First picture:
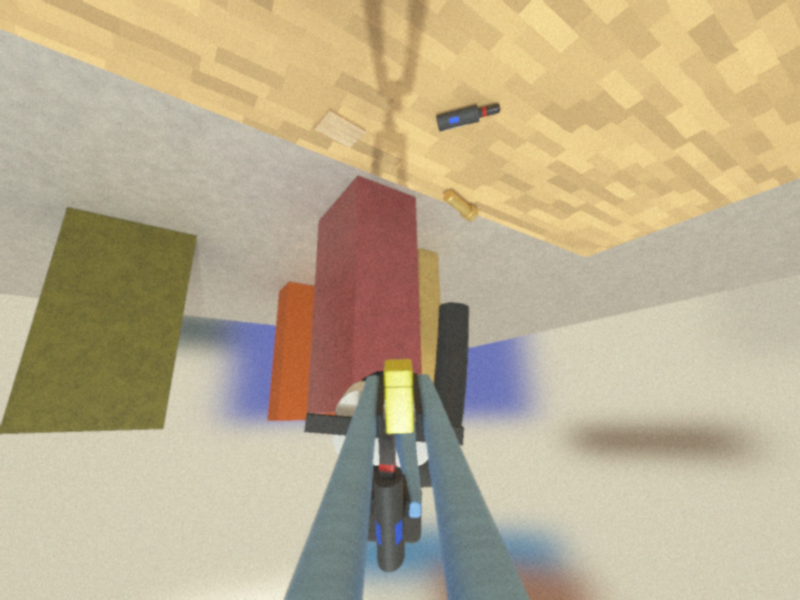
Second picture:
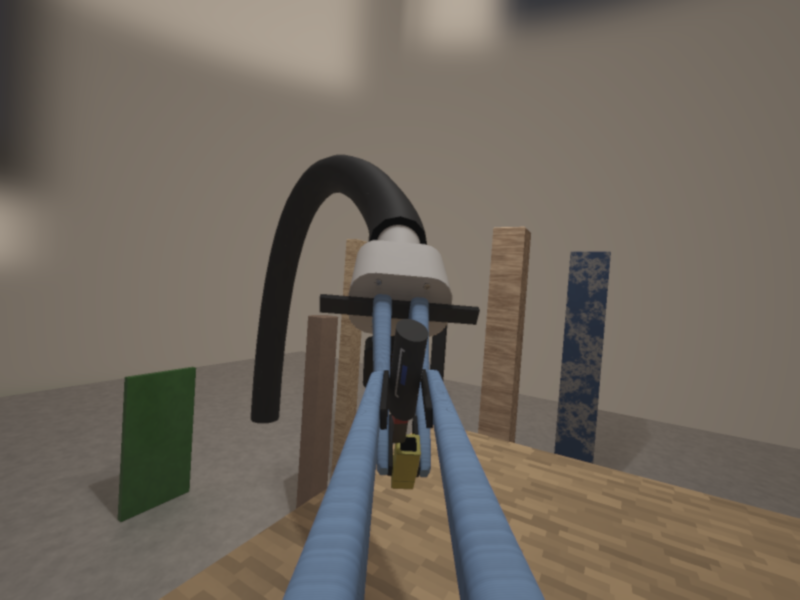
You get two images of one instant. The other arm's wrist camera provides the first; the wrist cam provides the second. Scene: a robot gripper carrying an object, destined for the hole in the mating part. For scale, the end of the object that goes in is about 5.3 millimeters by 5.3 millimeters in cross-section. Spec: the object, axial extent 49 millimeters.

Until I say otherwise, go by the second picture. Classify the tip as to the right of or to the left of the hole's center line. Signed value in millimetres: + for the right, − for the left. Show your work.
Tip at (396, 439), hole at (408, 444)
Gap along the axis ≈ 3.2 mm
Pushed straight in, it lands at (396, 444)
Its miss has a component of 12.2 px to the left
Scale that way ≈ 2.56 px/mm
Offset = 12.2 / 2.56 = 4.8 mm
Answer: -4.8
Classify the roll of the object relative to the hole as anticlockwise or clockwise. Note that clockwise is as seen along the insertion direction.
Anticlockwise
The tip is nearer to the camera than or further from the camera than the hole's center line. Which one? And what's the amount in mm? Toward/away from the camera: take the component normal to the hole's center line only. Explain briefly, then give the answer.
The second picture: tip at (396, 439), hole at (408, 444)
The first picture: tip at (386, 433), hole at (399, 425)
Let g be the gap along the axis, d the offset away from the second picture's camera, and s the offset to the right in the second picture
s ≈ -4.8 mm
In the second picture it looks 0.7 mm out along the axis: 0.59 g + 0.8 d + 0.02 s = 0.7
In the first picture it looks 2.4 mm out along the axis: 0.84 g + 0.53 d - 0.09 s = 2.4
Solving: g = 3.2 mm, d = -1.4 mm
Answer: Nearer, 1.4 mm
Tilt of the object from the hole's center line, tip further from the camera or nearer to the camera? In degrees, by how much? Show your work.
If it were straight, the object would be seen about 37° from end-on
It's seen about 44° from end-on
Its back end leans 44 - 37 = 7° further from the camera, so its tip points nearer to the camera
Answer: Nearer, 7°
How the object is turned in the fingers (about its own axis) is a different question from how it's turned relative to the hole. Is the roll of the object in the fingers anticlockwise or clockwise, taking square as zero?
Anticlockwise
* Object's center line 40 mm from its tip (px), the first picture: (390, 534)
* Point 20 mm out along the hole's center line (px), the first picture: (401, 473)
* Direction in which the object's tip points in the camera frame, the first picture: [-0.03, -0.99, -0.11]
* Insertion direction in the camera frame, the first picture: [-0.03, -0.97, -0.23]
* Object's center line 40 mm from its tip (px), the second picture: (408, 352)
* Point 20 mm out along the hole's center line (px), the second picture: (414, 409)
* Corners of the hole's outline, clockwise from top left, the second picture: (400, 436), (415, 437), (416, 451), (400, 450)
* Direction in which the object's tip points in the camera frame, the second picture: [-0.11, 0.90, 0.43]
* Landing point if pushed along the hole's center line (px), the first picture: (386, 425)
